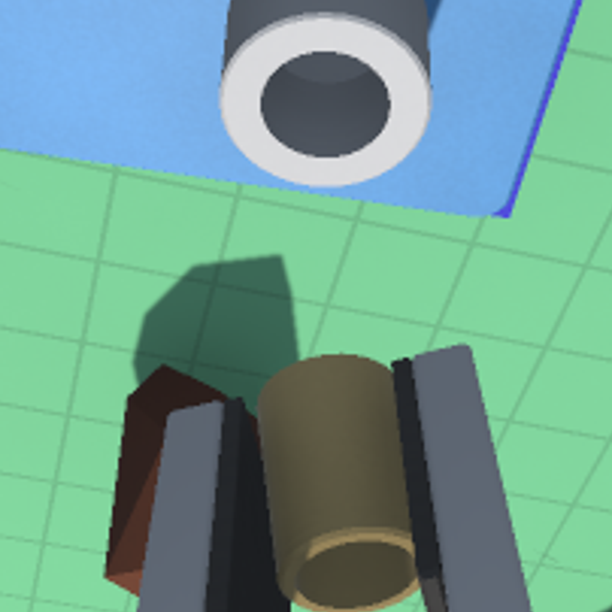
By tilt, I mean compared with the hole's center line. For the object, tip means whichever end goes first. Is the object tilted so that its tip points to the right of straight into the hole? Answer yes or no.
no
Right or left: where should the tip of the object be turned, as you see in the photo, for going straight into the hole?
right
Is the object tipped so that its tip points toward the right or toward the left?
Its tip points toward the left.
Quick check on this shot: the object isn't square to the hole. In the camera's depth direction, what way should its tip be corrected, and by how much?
Away from the camera, 4°
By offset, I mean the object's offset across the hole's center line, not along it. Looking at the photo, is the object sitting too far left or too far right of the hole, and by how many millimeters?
Too far right, 1.1 mm
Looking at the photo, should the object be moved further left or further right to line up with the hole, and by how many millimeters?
Further left, 1.1 mm
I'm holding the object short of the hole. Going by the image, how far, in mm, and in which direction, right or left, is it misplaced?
1.1 mm, right
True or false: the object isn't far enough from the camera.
False
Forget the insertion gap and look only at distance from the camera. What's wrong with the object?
Too far from the camera.
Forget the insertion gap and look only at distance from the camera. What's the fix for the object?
Move it toward the camera.
